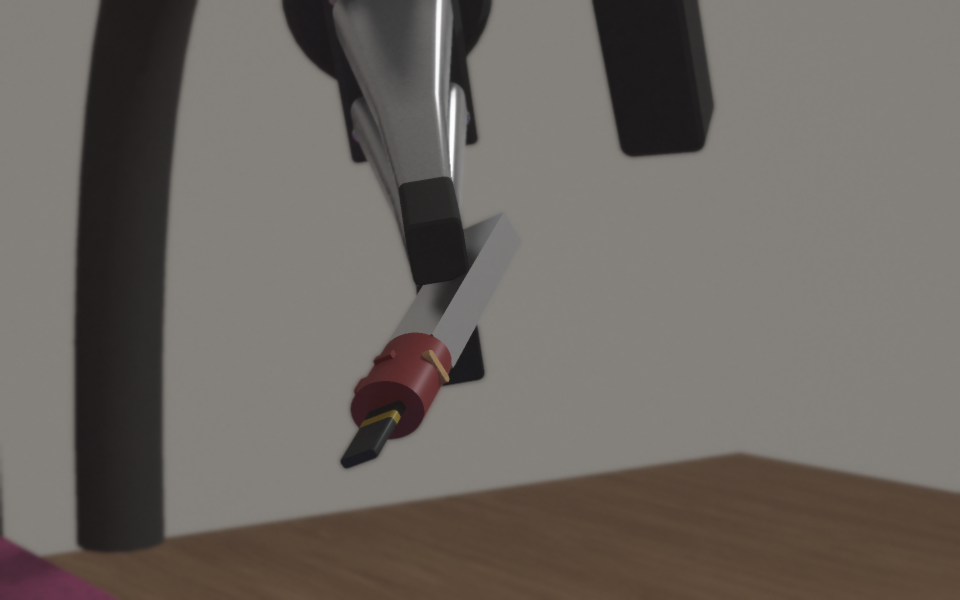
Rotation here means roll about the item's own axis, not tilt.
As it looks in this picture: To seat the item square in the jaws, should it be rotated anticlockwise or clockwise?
Clockwise
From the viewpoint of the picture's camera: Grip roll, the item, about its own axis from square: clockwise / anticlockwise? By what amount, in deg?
23° anticlockwise
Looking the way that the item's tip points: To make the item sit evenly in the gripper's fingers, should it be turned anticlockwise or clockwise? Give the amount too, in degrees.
23° anticlockwise
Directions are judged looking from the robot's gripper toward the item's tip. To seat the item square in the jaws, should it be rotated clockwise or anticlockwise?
Anticlockwise
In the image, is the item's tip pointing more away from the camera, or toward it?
Toward
